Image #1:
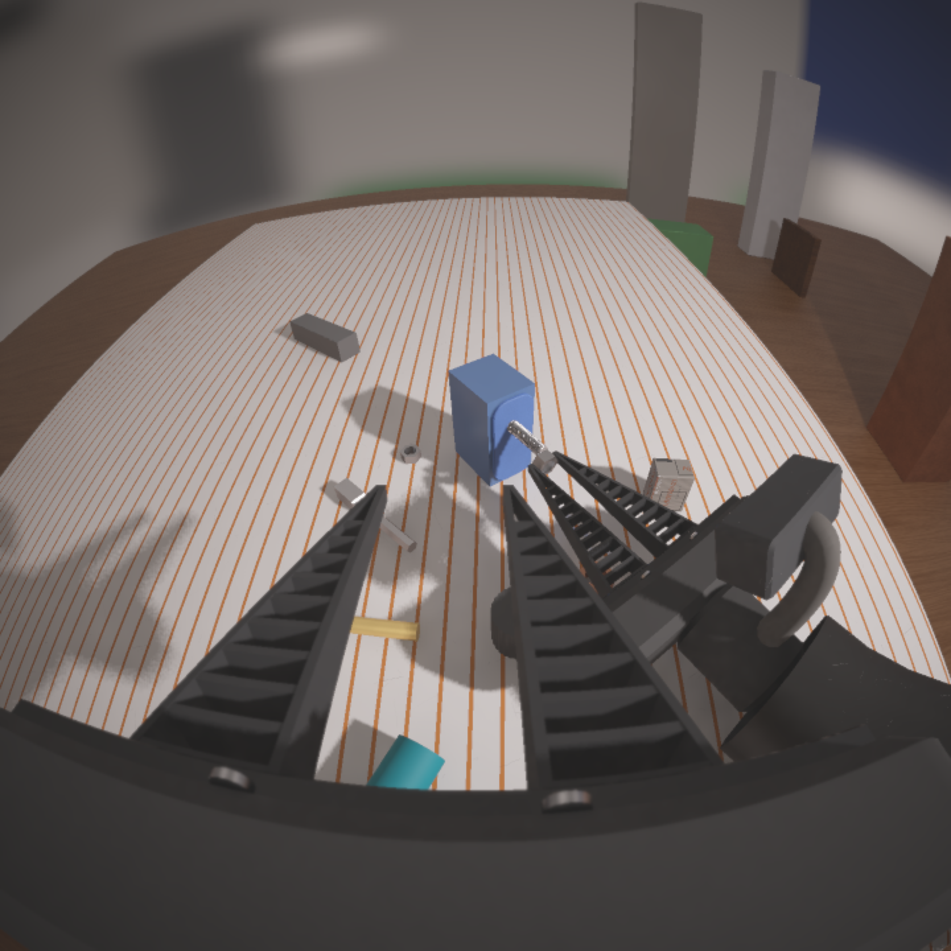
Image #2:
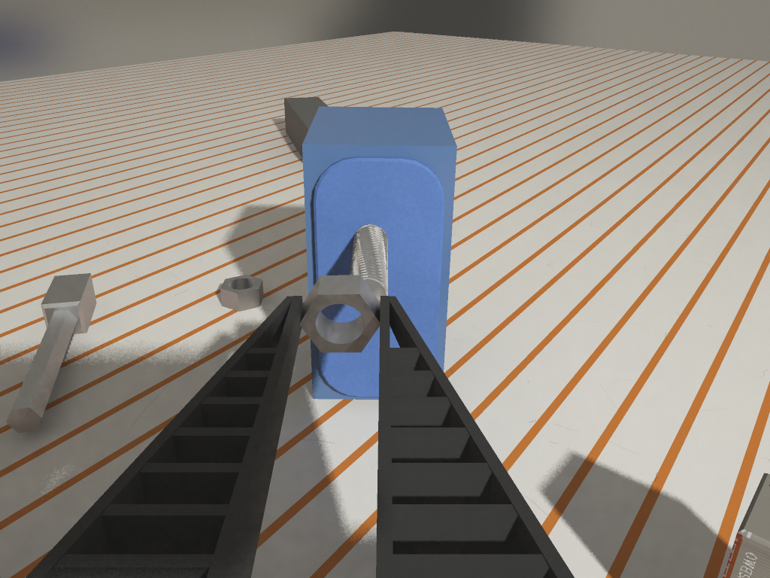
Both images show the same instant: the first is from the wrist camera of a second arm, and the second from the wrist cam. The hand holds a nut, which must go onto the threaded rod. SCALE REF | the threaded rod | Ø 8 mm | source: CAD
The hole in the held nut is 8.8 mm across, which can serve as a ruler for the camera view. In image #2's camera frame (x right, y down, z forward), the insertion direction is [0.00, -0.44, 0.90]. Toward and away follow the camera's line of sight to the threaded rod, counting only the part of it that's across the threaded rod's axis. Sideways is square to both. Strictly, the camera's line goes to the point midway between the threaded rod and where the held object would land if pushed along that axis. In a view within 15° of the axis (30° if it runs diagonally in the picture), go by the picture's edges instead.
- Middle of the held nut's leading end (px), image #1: (540, 459)
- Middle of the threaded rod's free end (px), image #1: (542, 452)
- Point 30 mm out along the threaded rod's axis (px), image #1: (578, 483)
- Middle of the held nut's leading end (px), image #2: (341, 303)
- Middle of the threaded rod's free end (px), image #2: (367, 296)
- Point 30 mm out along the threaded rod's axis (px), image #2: (363, 383)
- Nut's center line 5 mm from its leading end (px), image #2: (340, 318)
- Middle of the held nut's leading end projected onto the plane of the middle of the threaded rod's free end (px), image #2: (342, 294)
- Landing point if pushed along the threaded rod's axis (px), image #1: (536, 455)
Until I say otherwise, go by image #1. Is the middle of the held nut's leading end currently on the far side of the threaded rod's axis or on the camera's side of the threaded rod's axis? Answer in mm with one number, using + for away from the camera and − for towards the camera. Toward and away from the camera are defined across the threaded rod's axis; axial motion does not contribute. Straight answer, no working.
-3
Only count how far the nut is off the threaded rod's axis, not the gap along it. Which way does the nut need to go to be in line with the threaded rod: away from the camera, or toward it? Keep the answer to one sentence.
It needs to go away from the camera.
